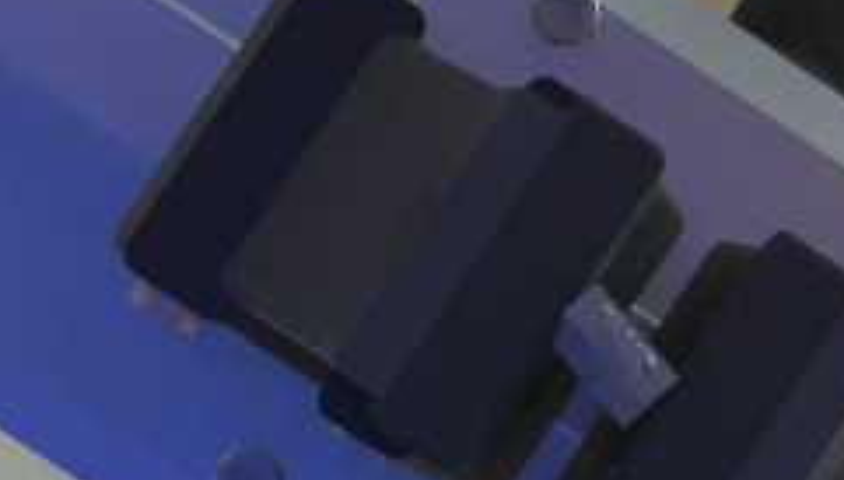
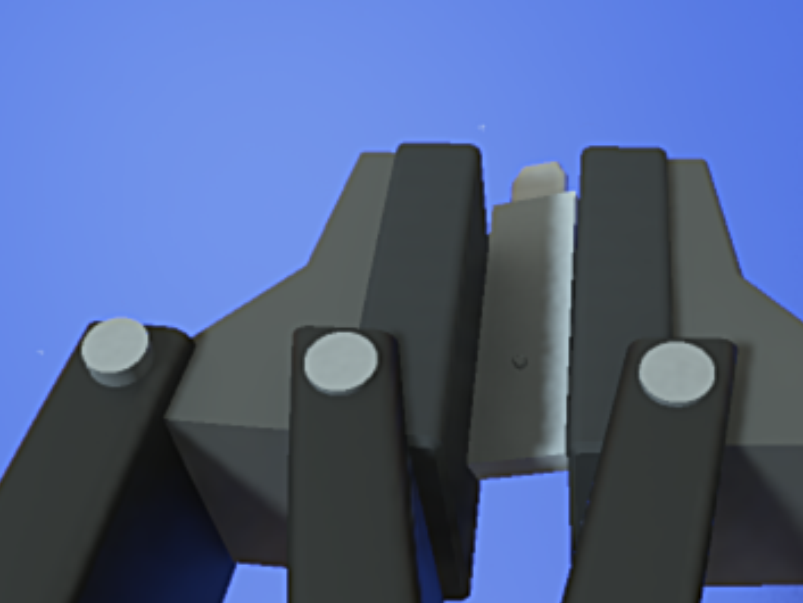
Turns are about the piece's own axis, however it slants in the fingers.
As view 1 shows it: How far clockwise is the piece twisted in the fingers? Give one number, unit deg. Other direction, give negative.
16
